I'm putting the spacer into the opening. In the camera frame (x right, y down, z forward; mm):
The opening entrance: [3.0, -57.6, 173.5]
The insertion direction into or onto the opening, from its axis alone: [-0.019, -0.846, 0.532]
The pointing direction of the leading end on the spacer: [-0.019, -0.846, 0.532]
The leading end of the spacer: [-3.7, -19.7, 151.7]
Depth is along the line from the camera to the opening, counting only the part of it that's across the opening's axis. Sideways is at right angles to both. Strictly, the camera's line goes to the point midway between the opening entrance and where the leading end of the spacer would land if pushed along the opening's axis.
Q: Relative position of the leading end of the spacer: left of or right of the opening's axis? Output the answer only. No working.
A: Left
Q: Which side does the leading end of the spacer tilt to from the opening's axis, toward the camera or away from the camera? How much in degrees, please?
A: 0°
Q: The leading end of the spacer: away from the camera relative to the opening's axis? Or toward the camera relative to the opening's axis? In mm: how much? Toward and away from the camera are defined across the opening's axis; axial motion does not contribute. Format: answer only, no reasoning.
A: 2 mm away
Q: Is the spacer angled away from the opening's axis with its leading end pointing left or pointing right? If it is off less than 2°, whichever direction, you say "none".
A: none
